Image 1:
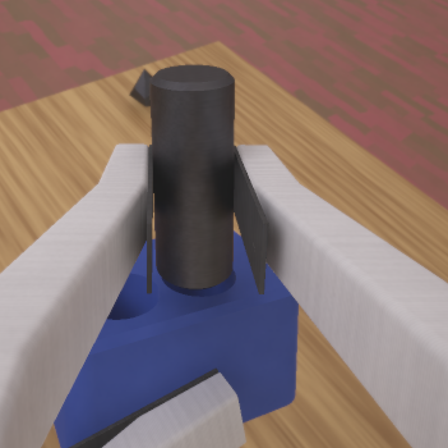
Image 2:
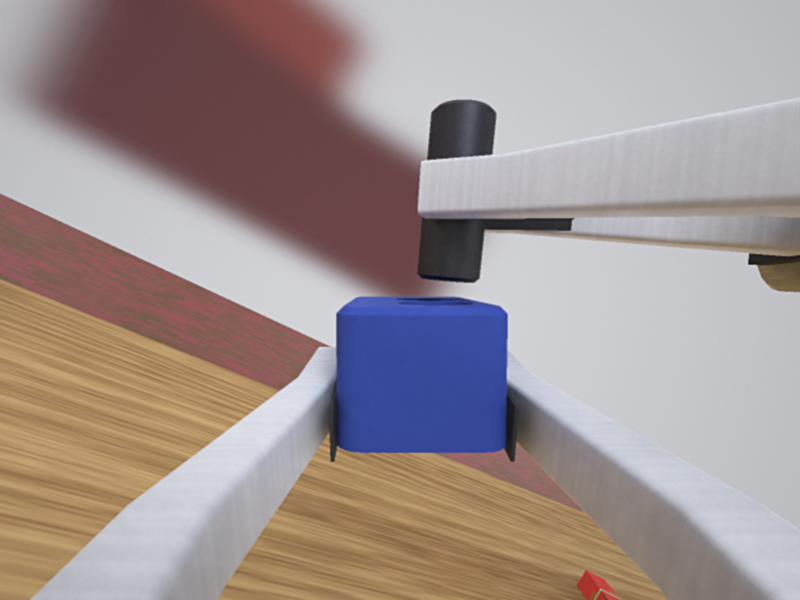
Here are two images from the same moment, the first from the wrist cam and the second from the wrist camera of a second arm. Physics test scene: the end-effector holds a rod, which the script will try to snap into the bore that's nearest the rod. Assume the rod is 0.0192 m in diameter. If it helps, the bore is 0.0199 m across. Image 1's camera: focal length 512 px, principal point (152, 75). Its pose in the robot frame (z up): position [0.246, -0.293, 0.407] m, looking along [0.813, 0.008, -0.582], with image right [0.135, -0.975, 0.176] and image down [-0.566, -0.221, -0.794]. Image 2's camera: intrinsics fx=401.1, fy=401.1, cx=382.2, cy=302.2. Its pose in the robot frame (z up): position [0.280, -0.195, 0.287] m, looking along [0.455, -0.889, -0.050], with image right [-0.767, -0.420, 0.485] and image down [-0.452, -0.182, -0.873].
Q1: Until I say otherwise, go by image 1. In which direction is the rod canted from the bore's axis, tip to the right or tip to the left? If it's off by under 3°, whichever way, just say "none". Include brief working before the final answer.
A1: Tip at (194, 268)
50 mm back along its center line: (191, 74)
If it were straight, that would be at (194, 70)
The difference has a component of 2.1 px to the left
At about 4.36 px/mm, that's 2.1 / 4.36 = 0.5 mm
Its back end leans asin(0.5 / 50) = 1° that way, so its tip points to the right
=> none
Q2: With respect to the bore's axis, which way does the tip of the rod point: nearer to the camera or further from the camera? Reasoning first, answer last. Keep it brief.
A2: Tip at (194, 268)
50 mm back along its center line: (191, 74)
If it were straight, that would be at (194, 70)
The difference has a component of 3.2 px nearer to the camera
At about 0.68 px/mm, that's 3.2 / 0.68 = 4.7 mm
Its back end leans asin(4.7 / 50) = 5° that way, so its tip points further from the camera
=> further
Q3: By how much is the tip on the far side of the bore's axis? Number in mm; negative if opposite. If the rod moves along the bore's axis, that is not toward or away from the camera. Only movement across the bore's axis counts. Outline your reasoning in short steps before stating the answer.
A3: Image 1: tip at (194, 268), bore at (198, 274)
Image 2: tip at (447, 280), bore at (426, 299)
Let g be the gap along the axis, d the offset away from image 1's camera, and s the offset to the right in image 1
s ≈ -1.0 mm
In image 1 it looks 1.4 mm out along the axis: 0.86 g + 0.51 d = 1.4
In image 2 it looks 6.6 mm across the axis (right is positive): -0.93 d + 0.37 s = 6.6
Solving: g = 6.1 mm, d = -7.5 mm
=> -7.5
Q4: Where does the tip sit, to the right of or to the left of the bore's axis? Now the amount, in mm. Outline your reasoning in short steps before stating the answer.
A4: Tip at (194, 268), bore at (198, 274)
Gap along the axis ≈ 6.0 mm
Pushed straight in, it lands at (194, 290)
Its miss has a component of 4.0 px to the left
Scale that way ≈ 3.87 px/mm
Offset = 4.0 / 3.87 = 1.0 mm
=> left, 1.0 mm
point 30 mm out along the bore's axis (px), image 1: (198, 166)
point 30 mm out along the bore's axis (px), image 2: (426, 204)
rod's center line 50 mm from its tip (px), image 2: (463, 111)
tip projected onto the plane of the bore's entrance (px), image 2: (447, 299)
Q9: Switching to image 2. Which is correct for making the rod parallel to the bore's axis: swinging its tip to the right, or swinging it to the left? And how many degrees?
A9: right, 5°
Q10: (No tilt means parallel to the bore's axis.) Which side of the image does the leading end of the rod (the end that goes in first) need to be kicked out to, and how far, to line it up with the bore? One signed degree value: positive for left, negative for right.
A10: -5°
